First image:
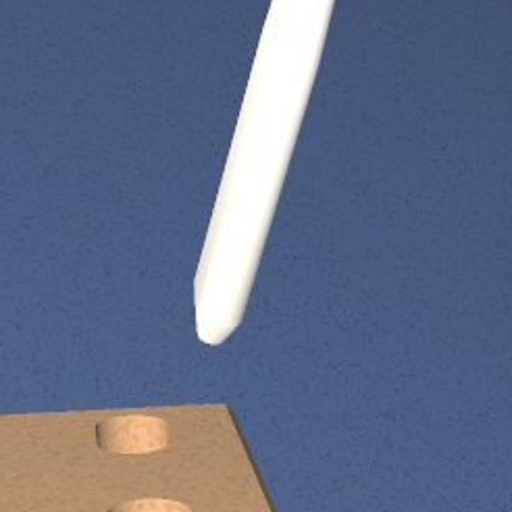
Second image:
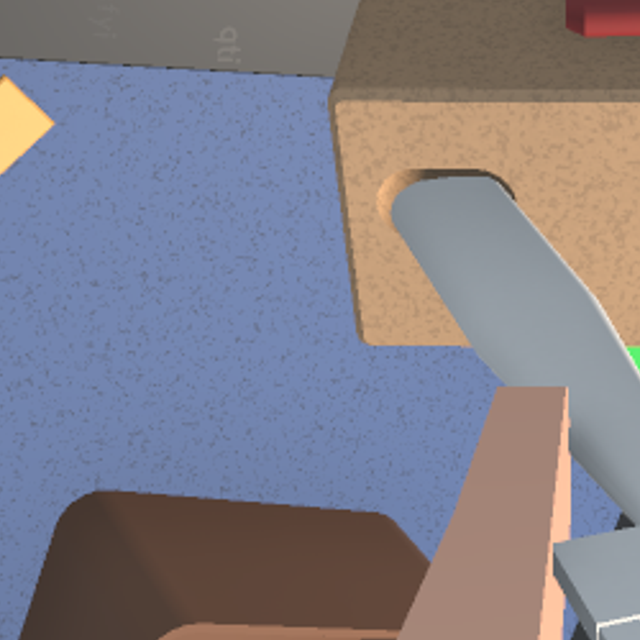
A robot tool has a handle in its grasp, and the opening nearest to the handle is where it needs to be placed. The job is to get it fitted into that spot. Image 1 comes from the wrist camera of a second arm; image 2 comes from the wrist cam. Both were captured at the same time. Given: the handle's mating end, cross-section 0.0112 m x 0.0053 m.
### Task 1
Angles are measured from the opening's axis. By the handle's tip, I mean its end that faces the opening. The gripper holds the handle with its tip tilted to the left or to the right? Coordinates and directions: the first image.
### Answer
The tip is tilted to the left.
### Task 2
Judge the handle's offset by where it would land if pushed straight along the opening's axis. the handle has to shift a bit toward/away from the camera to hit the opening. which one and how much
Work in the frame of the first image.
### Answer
away, 0.6 mm
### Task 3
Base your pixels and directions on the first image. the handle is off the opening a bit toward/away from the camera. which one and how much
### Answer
toward, 0.6 mm
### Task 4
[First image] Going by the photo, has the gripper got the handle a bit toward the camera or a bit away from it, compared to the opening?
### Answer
A bit toward the camera, 0.6 mm.
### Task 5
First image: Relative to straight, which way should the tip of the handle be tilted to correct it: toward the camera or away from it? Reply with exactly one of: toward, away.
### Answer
toward
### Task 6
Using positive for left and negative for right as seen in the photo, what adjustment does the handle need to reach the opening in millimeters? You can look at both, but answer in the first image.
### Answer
+9.5 mm
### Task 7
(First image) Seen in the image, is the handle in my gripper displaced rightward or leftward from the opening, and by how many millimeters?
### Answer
Rightward, 9.5 mm
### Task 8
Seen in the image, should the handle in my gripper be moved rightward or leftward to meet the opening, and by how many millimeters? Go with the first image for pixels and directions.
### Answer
Leftward, 9.5 mm
